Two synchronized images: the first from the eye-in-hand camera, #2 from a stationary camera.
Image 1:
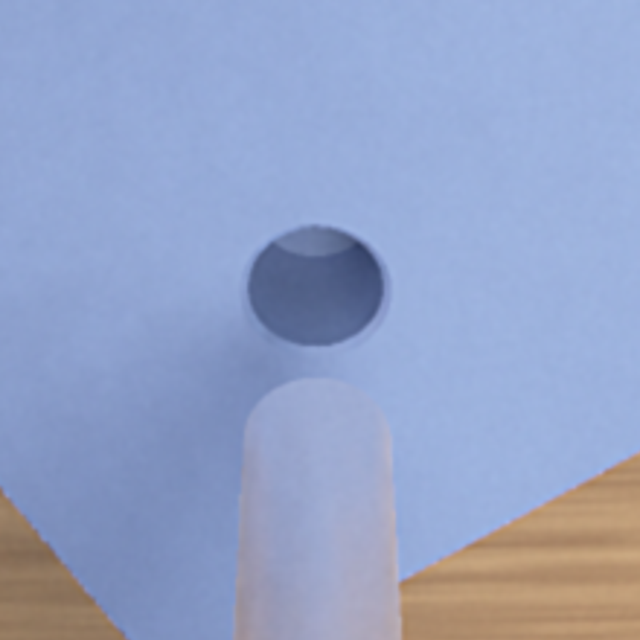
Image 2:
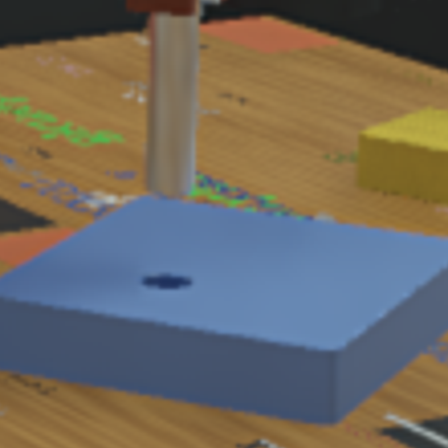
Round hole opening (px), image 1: [315, 291]
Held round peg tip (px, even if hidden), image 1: [317, 435]
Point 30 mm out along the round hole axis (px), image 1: [316, 532]
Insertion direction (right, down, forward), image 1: [-0.01, -0.34, 0.94]
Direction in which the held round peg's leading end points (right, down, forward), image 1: [0.00, -0.34, 0.94]
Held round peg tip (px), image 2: [169, 191]
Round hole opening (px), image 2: [166, 280]
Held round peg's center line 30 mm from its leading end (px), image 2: [174, 48]
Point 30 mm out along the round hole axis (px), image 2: [170, 139]
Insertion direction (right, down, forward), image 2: [-0.01, 0.96, 0.27]
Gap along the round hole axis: 19 mm
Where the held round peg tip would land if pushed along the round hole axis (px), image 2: [166, 280]
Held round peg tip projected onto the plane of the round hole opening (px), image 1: [316, 292]
